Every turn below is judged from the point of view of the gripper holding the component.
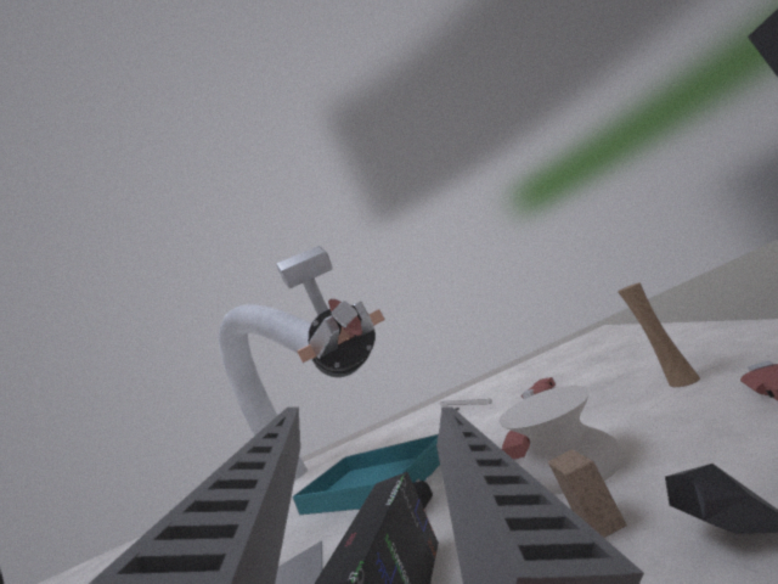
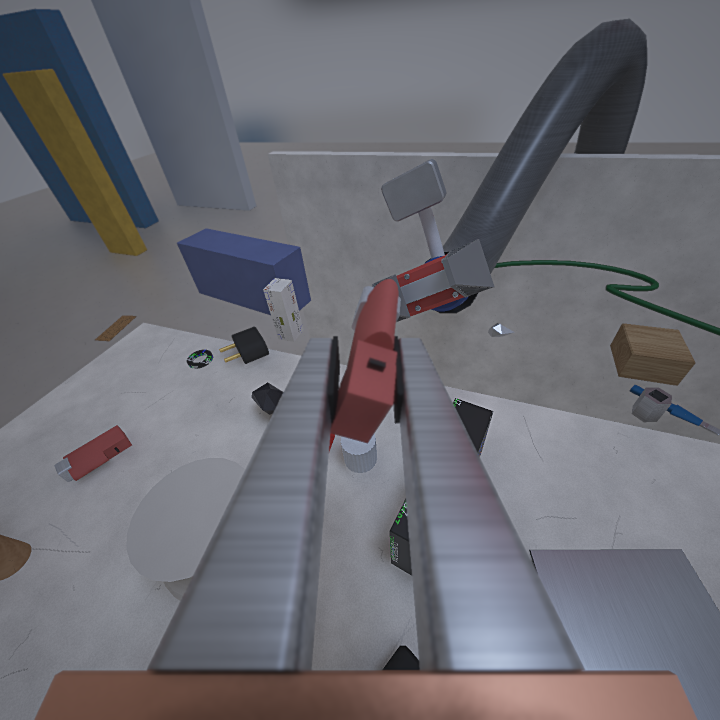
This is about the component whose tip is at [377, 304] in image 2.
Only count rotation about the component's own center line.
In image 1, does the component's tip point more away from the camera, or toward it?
Toward

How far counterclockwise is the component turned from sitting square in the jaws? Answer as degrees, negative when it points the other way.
-17.3
